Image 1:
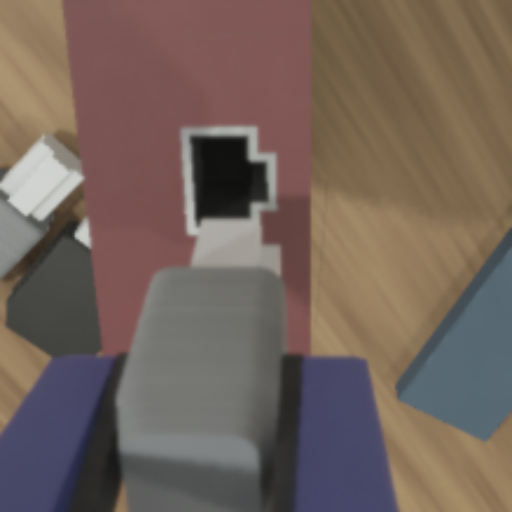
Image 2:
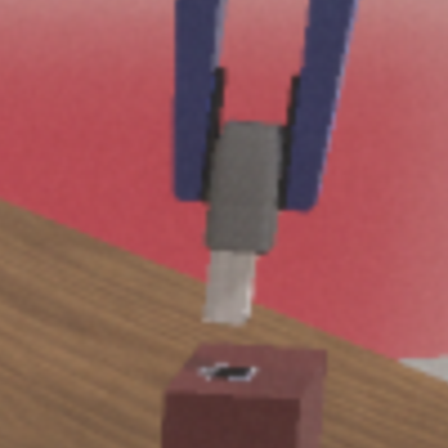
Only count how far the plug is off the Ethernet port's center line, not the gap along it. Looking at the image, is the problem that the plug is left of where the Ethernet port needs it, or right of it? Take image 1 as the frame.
It's right of it.
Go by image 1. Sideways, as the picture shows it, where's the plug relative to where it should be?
Too far right
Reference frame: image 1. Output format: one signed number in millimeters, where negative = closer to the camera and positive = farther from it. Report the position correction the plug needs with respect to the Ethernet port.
-5.9
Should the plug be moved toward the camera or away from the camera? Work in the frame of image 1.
toward the camera
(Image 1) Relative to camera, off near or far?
Far
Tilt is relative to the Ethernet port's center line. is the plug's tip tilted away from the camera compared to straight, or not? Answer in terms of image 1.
no
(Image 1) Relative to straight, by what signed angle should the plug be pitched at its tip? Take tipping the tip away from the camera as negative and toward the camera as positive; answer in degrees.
-3.0°
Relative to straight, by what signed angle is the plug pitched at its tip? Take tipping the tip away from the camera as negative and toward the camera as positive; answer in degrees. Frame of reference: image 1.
+3.0°
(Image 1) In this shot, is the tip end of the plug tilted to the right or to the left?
It's tilted to the right.
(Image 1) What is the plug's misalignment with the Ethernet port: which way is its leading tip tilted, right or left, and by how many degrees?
Right, 2.3 degrees
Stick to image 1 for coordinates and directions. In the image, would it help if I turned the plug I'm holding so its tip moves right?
No
